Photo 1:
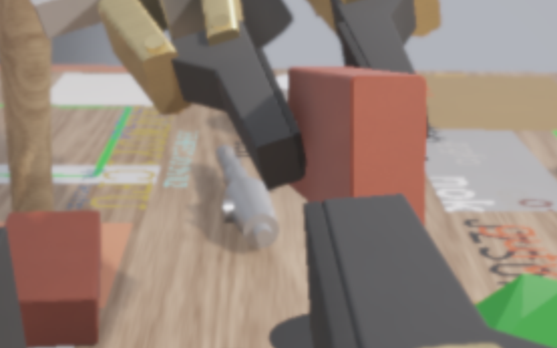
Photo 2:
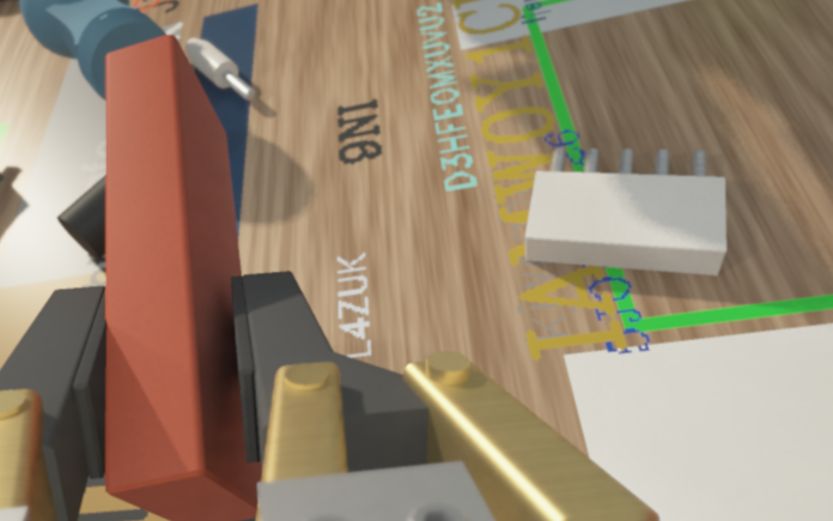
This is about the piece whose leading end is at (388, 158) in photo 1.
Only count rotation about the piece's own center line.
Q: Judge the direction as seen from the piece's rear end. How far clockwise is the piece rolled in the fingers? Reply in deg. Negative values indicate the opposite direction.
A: -16.9
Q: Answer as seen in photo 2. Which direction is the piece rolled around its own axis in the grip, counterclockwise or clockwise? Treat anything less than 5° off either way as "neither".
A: counterclockwise
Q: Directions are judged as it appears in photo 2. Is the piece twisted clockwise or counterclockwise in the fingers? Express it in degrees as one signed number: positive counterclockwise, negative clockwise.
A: 16.9
